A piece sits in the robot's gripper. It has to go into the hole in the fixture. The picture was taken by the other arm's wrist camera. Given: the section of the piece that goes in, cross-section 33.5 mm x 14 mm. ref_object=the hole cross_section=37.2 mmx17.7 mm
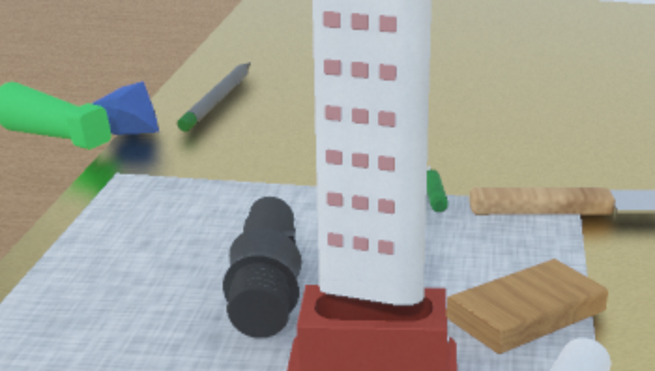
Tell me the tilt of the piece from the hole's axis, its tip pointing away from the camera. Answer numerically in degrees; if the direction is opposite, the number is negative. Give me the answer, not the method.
-13
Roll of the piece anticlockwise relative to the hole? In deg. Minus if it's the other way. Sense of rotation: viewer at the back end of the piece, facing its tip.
-23
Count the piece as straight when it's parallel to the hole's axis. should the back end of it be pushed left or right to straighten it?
left
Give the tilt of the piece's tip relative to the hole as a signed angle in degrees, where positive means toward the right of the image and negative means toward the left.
-2°
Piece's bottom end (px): (371, 293)
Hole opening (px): (374, 306)
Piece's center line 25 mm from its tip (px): (371, 212)
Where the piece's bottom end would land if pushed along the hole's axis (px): (371, 305)
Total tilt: 13°
